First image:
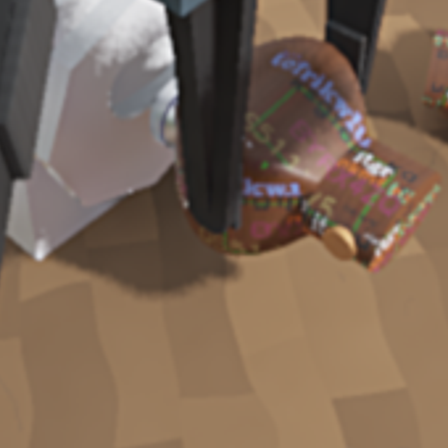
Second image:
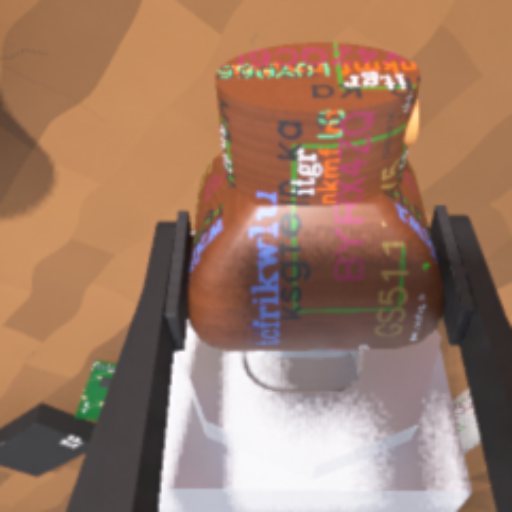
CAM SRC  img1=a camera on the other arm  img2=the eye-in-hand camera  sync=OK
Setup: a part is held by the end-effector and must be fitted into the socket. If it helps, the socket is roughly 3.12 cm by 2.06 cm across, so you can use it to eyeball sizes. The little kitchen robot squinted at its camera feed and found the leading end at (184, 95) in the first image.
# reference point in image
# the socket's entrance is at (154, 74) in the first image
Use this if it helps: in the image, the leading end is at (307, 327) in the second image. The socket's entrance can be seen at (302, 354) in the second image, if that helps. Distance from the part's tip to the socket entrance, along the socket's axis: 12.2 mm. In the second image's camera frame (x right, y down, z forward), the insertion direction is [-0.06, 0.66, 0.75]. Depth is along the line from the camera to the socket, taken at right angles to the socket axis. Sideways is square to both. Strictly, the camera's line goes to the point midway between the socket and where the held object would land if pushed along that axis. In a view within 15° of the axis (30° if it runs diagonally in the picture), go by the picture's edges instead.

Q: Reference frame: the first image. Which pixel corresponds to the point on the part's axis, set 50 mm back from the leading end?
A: (335, 181)

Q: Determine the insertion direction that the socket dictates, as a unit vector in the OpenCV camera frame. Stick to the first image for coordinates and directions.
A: [-0.75, -0.43, 0.50]

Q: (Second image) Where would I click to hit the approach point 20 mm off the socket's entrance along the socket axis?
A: (310, 309)

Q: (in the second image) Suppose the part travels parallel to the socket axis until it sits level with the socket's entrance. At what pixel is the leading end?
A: (303, 353)

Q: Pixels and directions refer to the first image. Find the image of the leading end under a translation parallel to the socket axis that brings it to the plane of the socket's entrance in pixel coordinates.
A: (153, 75)

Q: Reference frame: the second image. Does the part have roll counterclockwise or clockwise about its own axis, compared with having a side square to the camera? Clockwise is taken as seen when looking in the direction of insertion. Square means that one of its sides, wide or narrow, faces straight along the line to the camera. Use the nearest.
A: counterclockwise

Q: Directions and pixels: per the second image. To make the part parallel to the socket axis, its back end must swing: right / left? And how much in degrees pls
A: right, 4°

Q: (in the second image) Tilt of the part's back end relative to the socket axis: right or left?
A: left
